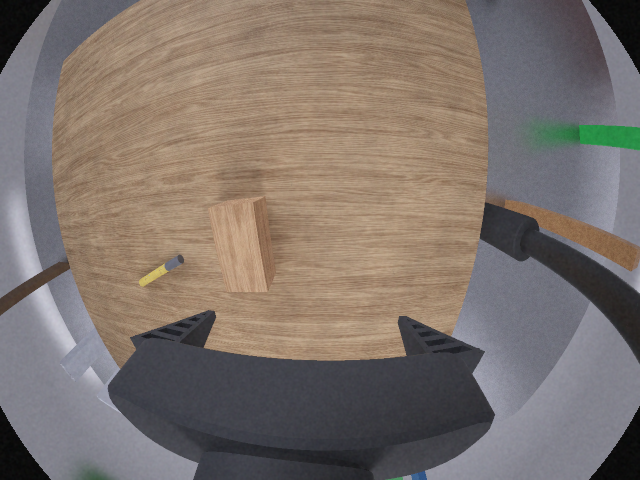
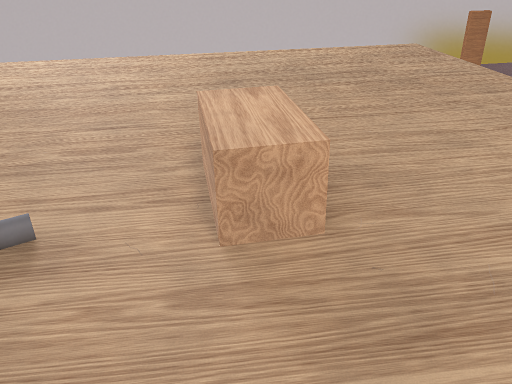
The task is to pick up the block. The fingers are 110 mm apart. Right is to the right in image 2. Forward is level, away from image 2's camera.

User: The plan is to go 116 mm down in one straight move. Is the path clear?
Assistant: Yes.
